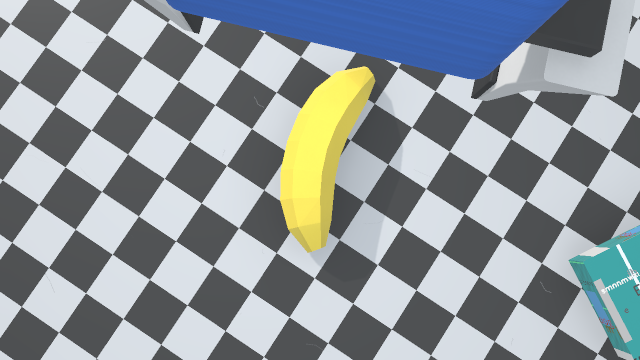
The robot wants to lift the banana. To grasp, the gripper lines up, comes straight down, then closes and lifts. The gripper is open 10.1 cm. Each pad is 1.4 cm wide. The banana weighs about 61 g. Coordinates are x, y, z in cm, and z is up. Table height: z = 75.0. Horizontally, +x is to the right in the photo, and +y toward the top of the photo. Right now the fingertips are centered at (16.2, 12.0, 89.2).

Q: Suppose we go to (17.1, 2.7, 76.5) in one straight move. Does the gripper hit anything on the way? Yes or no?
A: No
